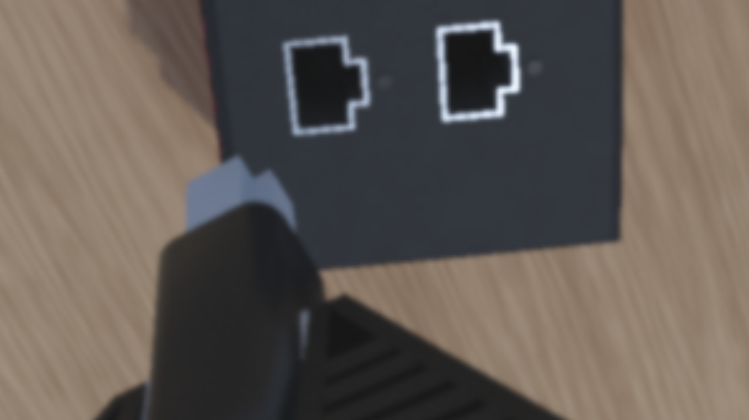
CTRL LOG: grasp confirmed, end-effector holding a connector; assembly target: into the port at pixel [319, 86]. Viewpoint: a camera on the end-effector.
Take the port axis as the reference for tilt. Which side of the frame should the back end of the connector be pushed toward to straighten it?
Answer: Left
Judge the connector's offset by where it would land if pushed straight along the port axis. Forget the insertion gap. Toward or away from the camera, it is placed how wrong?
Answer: Too far away from the camera
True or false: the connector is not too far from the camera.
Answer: False
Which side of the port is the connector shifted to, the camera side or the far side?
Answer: The far side, 2.7 mm.
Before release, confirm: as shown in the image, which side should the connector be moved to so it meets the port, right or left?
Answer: Right
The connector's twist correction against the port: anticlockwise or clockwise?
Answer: The twist correction is clockwise.
